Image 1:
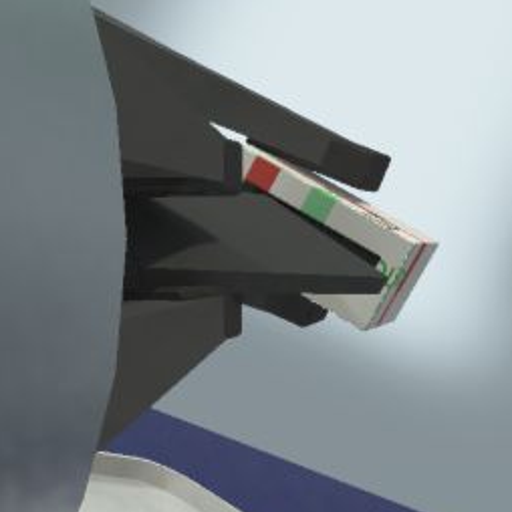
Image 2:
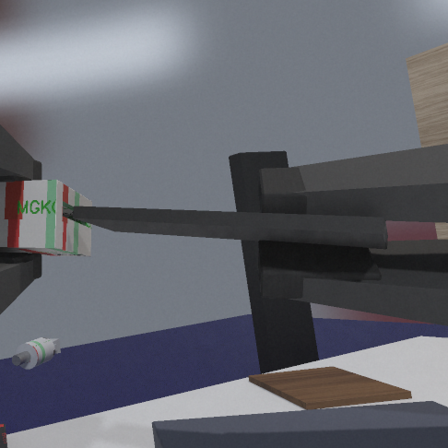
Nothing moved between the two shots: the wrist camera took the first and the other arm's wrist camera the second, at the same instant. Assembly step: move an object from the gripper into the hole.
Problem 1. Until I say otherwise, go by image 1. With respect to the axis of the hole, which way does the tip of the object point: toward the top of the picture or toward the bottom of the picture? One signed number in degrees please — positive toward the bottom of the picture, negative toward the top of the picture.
2
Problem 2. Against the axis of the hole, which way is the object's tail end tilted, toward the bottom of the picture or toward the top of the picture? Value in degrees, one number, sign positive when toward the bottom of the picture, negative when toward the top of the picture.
-2
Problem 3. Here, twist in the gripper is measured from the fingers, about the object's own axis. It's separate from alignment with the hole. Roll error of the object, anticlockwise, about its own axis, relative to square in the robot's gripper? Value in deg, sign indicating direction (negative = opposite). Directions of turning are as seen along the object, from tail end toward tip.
-31
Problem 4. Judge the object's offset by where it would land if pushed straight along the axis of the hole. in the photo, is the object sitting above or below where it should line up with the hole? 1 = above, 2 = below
2
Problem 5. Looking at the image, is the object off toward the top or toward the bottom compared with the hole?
It's off toward the bottom of the image.
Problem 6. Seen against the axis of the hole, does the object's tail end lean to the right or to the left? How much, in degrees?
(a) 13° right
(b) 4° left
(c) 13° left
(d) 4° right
c
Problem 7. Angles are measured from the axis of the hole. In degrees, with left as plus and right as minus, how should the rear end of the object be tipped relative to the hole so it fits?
-13°
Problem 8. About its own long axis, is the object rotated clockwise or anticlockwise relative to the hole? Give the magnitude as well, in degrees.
clockwise, 2°
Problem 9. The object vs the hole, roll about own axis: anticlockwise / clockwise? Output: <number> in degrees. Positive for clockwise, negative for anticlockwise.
2
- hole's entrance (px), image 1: (306, 226)
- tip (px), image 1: (321, 243)
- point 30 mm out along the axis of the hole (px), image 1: (262, 225)
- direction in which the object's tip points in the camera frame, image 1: [0.57, 0.02, 0.82]
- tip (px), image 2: (95, 219)
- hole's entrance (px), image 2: (76, 215)
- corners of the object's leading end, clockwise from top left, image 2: (73, 205), (115, 221), (114, 231), (71, 218)
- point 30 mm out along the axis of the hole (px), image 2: (177, 214)
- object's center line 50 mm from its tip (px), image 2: (267, 228)
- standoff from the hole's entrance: 0.0046 m
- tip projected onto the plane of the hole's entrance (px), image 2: (80, 219)
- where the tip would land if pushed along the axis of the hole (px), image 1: (327, 243)
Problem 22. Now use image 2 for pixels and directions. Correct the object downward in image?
No
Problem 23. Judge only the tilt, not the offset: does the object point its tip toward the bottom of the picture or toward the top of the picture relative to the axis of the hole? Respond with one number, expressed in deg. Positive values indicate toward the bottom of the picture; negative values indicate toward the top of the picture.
-3
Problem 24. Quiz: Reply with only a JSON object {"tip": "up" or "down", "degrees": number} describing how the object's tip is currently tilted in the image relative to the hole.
{"tip": "up", "degrees": 3}
